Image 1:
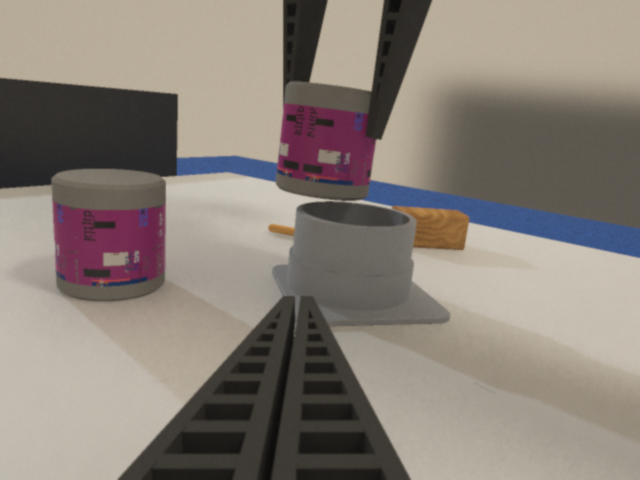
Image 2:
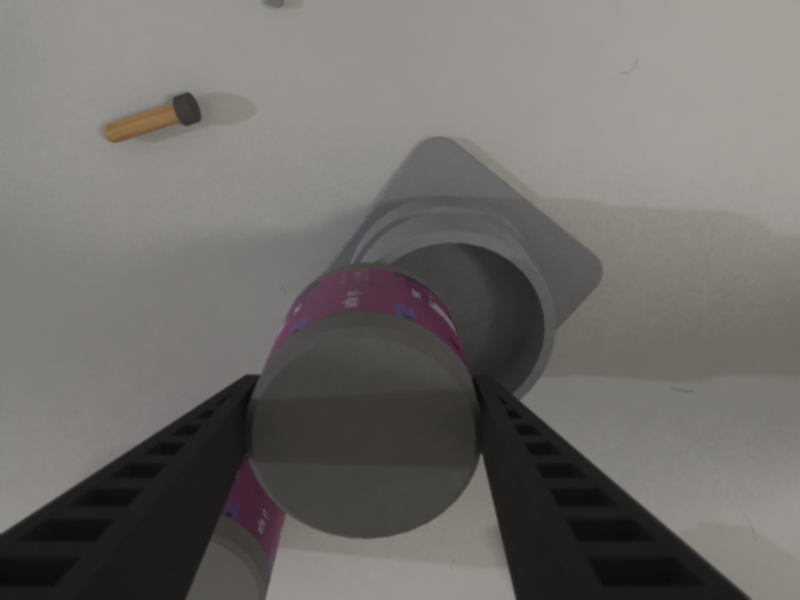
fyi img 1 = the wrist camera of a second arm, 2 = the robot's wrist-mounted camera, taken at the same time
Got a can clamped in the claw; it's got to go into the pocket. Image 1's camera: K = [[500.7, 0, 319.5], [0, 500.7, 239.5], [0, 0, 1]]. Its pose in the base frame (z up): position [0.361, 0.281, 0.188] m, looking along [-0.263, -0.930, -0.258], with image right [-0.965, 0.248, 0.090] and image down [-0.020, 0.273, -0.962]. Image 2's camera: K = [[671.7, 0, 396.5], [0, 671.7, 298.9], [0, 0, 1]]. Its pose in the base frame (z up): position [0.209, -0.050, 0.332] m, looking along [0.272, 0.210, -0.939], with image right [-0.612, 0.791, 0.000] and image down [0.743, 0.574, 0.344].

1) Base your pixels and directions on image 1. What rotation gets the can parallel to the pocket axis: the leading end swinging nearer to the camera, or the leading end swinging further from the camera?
Further
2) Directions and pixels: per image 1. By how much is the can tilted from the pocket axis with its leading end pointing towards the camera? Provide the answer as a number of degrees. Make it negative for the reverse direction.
2
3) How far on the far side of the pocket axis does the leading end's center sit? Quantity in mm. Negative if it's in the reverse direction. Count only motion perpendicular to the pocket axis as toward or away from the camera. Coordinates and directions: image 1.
14.0
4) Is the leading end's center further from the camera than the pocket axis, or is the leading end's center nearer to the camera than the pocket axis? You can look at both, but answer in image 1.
Further
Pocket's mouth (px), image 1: (356, 213)
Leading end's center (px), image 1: (321, 192)
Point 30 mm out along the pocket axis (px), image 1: (362, 160)
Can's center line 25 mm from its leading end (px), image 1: (326, 150)
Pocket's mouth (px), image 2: (450, 334)
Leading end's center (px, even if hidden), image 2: (370, 346)
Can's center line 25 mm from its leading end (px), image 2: (368, 379)
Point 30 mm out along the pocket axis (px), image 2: (457, 375)
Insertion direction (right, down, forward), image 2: [0.00, -0.34, 0.94]
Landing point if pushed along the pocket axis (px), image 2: (371, 336)
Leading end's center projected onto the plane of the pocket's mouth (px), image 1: (320, 205)
